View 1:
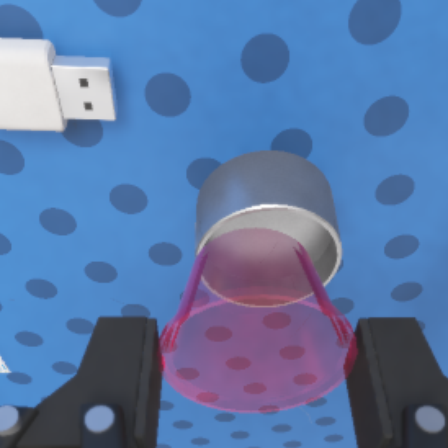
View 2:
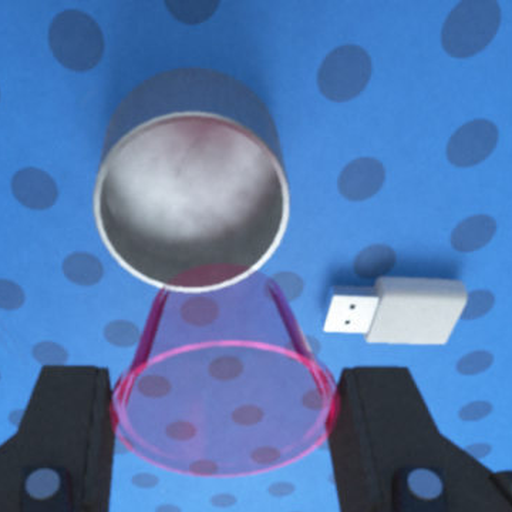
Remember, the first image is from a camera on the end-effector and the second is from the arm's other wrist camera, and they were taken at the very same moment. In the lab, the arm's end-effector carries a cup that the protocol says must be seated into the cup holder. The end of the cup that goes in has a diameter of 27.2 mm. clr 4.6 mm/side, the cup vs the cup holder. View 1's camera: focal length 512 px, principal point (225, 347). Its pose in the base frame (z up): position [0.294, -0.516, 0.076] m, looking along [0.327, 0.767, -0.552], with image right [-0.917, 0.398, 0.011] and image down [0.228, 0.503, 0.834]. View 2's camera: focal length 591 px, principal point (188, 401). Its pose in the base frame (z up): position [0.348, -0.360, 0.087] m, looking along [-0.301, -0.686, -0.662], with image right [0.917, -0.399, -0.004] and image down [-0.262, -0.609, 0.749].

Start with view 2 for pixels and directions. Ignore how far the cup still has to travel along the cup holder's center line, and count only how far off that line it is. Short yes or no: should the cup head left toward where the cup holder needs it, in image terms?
Yes
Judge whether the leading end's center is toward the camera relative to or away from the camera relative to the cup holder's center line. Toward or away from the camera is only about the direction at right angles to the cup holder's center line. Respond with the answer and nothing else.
Away
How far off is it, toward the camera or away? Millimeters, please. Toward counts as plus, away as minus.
-13.4 mm
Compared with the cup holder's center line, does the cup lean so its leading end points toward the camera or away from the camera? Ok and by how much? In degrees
Toward, 4°
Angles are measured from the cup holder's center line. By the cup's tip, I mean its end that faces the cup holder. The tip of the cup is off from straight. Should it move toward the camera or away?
away
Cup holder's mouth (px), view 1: (268, 263)
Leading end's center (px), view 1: (252, 275)
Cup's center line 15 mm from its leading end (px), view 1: (254, 325)
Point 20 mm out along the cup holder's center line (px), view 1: (272, 324)
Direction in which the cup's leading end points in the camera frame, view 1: [0.00, -0.79, 0.61]
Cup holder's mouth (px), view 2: (191, 214)
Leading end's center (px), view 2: (219, 318)
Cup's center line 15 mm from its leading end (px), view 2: (222, 376)
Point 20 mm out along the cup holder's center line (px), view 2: (191, 275)
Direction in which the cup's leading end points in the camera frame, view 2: [0.00, -0.79, 0.61]
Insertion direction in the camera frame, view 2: [0.00, -0.75, 0.66]
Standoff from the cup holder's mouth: 15.8 mm
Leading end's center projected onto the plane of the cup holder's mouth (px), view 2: (216, 269)
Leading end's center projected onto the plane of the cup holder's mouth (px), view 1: (249, 226)
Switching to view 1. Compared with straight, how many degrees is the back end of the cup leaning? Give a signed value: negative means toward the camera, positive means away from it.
-4°
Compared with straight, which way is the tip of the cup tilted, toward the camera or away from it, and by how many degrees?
Away from the camera, 4°
